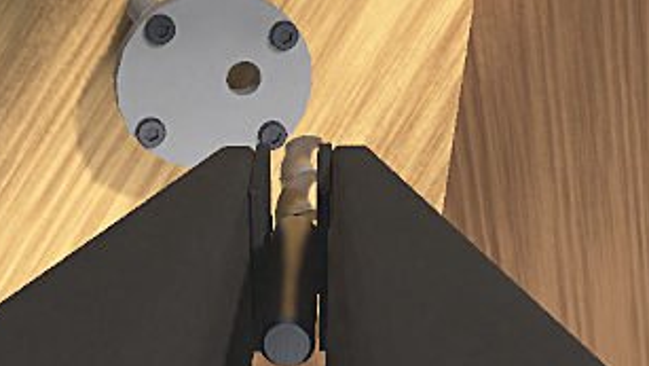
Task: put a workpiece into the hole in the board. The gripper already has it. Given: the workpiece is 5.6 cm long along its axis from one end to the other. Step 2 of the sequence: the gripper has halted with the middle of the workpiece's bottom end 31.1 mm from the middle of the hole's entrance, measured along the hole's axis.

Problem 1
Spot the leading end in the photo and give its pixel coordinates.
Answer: (303, 144)

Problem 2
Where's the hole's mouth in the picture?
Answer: (243, 78)

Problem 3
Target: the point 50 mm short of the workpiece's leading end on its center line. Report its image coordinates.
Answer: (289, 317)

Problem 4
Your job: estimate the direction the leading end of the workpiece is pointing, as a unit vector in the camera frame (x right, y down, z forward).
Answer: [0.00, -0.27, 0.96]

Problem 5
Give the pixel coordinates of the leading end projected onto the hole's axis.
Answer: (303, 144)

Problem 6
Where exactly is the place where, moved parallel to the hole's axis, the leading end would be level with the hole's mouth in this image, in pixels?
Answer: (243, 78)

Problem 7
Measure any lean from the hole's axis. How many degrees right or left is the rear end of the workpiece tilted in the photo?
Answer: 18° left.

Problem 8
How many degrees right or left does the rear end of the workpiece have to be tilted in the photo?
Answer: 18° right.
